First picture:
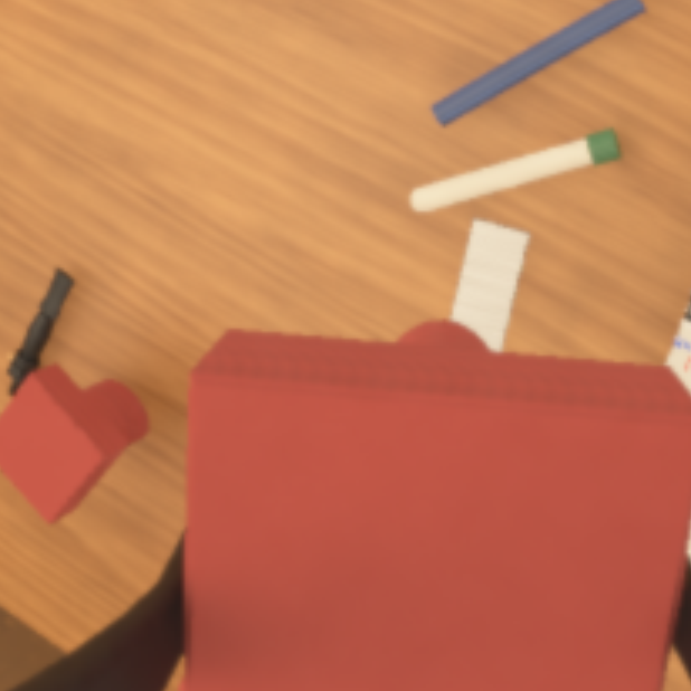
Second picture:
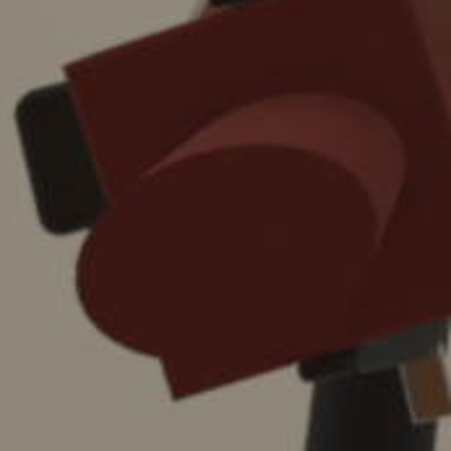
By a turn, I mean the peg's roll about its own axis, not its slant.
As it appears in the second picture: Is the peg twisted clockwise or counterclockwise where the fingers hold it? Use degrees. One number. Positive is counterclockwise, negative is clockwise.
5
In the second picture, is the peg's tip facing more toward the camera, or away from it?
toward
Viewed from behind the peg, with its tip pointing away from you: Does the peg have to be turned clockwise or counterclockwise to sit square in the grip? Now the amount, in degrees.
5° counterclockwise
